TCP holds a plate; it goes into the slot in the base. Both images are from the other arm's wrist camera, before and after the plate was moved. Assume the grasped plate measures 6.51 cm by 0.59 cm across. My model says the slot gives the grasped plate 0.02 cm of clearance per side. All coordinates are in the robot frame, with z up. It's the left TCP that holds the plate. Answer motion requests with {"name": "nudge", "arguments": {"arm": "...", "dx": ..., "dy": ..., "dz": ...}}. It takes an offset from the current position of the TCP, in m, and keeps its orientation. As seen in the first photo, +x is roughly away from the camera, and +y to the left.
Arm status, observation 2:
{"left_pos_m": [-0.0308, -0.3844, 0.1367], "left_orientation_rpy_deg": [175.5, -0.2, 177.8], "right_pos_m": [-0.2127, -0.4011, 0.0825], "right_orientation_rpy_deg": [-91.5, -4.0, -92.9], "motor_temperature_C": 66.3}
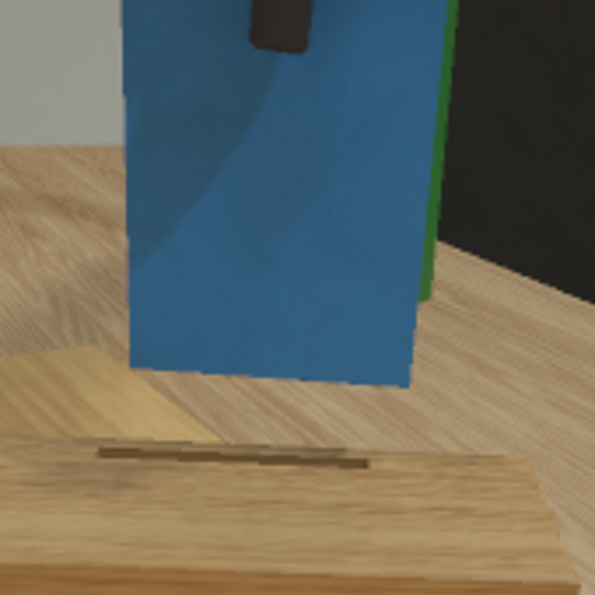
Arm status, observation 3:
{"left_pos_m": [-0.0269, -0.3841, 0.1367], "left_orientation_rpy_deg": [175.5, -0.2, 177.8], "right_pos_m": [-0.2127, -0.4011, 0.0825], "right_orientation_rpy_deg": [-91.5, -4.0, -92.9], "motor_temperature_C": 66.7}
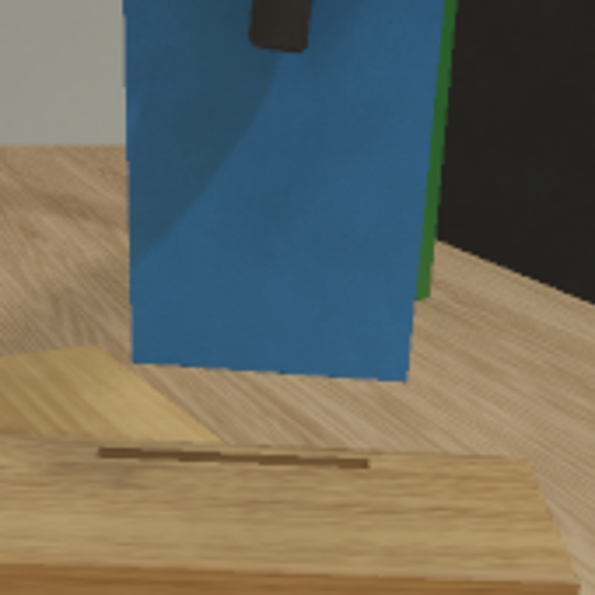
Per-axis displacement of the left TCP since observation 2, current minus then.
[0.0039, 0.0003, 0.0000]
